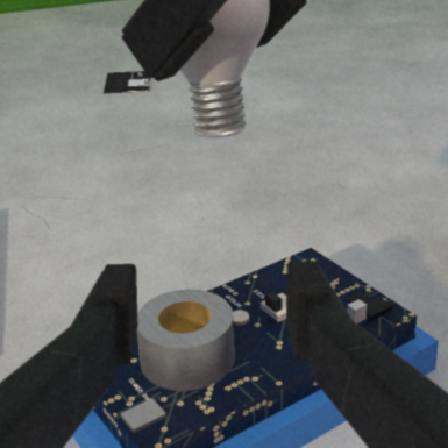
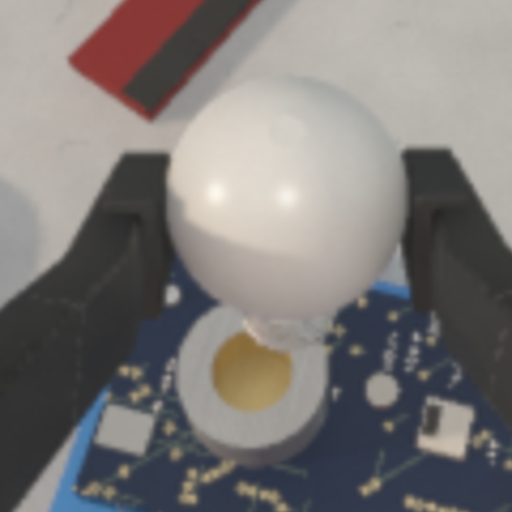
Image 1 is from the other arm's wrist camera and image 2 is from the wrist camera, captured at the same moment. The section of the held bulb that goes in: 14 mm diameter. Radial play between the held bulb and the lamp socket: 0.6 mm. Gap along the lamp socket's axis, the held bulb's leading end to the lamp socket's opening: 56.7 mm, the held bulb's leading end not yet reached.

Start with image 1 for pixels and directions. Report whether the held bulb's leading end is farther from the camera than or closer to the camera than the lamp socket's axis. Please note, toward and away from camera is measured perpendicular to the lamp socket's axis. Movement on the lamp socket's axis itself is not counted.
Farther

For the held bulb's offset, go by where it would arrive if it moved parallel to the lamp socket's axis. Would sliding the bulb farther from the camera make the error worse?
Yes

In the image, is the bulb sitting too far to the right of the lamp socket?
Yes

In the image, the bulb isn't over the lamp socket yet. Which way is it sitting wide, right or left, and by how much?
Right, 12.3 mm

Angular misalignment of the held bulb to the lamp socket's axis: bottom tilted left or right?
Right

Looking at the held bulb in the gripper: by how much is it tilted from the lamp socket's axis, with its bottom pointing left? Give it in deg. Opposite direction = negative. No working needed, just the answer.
-3

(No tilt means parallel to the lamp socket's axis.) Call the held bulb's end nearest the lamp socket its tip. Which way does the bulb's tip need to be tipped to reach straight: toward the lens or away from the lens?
Away from the lens, by 7°.

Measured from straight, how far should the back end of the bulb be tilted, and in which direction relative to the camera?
7°, toward the camera

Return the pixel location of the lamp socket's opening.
(184, 316)

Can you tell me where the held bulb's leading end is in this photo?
(220, 130)

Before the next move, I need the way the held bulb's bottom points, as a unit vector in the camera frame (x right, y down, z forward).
[0.09, 0.94, 0.34]

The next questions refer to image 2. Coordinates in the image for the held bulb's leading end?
(288, 309)

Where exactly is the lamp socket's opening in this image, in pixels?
(252, 370)

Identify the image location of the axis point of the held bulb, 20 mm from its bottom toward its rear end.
(287, 242)

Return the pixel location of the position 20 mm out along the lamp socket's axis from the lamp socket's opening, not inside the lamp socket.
(243, 336)

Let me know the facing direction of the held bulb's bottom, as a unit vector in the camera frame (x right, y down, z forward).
[-0.03, 0.63, 0.78]

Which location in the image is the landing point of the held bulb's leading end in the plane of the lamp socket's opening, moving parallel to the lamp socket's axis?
(304, 412)

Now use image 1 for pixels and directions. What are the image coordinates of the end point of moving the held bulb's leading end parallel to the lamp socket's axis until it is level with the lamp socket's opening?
(227, 310)

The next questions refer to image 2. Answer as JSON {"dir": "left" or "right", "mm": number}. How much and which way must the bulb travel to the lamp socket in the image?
{"dir": "left", "mm": 7.7}
